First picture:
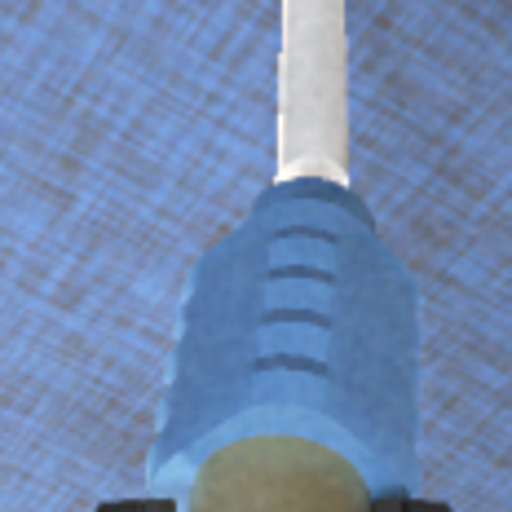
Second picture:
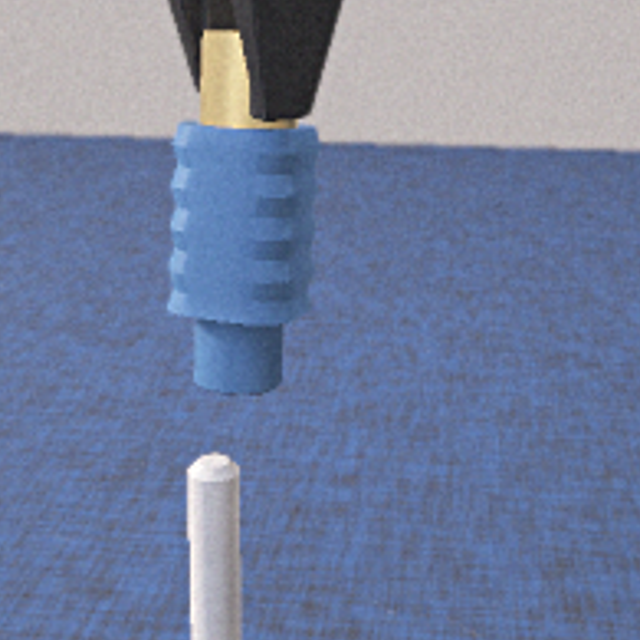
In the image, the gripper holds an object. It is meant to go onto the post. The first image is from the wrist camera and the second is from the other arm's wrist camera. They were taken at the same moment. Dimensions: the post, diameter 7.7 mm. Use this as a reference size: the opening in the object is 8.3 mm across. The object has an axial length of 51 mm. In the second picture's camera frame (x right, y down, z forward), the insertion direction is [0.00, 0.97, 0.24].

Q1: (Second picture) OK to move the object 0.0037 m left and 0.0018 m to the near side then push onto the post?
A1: No. Swing the object's back end 3 degrees left and 5 degrees to the near side, pivoting on its leading end. Then make that move, and guide it straight on.
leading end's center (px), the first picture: (310, 231)
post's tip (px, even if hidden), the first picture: (312, 194)
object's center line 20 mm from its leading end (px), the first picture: (296, 357)
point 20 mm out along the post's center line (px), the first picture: (312, 319)
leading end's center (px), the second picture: (237, 382)
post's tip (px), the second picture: (213, 460)
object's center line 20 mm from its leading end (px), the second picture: (243, 250)
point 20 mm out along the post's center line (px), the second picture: (211, 333)
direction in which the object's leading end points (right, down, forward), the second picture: [-0.05, 0.99, 0.15]
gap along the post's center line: 0.0116 m
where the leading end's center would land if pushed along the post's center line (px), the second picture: (238, 454)
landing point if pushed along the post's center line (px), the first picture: (310, 162)

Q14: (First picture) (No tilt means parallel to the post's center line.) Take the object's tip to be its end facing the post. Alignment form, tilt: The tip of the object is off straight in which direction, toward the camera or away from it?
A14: The tip is off straight by 4° away from the camera.

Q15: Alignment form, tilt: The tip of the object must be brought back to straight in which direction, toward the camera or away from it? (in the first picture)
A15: The tip must be brought back 4° toward the camera.
